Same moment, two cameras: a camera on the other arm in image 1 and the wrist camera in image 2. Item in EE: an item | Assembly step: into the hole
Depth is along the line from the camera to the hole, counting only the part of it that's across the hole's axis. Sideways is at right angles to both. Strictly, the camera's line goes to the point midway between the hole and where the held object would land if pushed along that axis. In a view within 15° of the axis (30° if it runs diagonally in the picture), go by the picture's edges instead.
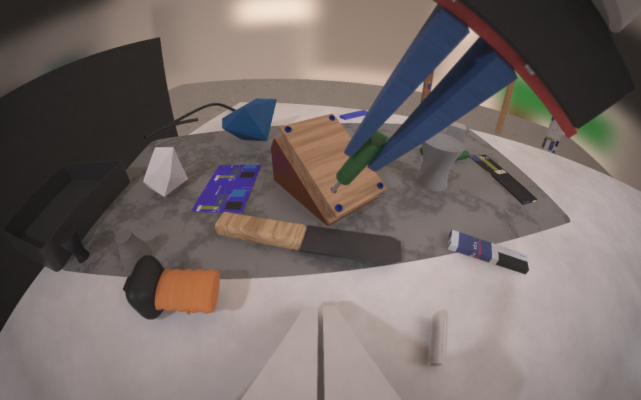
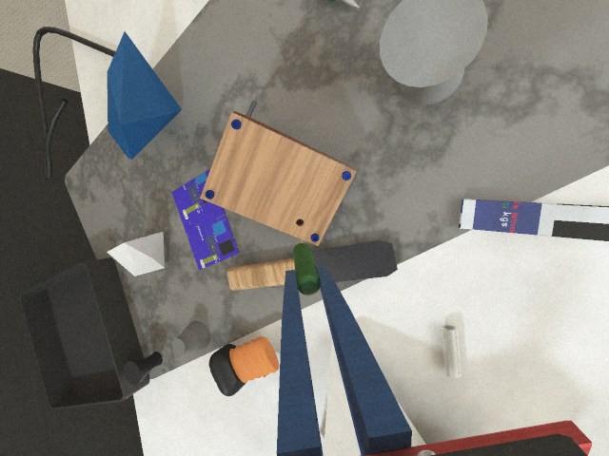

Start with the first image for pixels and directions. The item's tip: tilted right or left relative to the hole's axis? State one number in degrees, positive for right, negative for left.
0
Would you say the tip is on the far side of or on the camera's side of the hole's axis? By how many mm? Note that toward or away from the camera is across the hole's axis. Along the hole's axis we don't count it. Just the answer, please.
camera's side, 9.2 mm
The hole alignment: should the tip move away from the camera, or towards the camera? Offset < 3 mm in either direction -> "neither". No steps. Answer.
away
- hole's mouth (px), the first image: (334, 189)
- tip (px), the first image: (331, 192)
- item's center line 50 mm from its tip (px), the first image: (362, 156)
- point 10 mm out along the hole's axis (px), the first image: (339, 184)
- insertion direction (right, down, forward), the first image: [-0.34, 0.41, 0.85]
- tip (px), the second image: (299, 238)
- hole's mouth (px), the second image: (300, 222)
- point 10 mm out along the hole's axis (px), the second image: (301, 227)
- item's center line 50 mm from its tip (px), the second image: (305, 271)
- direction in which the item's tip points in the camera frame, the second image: [-0.06, -0.33, 0.94]
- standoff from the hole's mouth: 7.4 mm
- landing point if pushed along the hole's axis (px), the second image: (298, 234)
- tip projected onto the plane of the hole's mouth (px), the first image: (327, 196)
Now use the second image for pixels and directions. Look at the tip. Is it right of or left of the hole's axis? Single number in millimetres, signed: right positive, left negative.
-3.1
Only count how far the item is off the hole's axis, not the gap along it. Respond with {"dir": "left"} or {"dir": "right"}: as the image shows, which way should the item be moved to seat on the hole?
{"dir": "right"}
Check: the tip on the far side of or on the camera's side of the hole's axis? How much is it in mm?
far side, 8.6 mm
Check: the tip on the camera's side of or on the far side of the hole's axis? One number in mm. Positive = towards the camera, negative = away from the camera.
-8.6
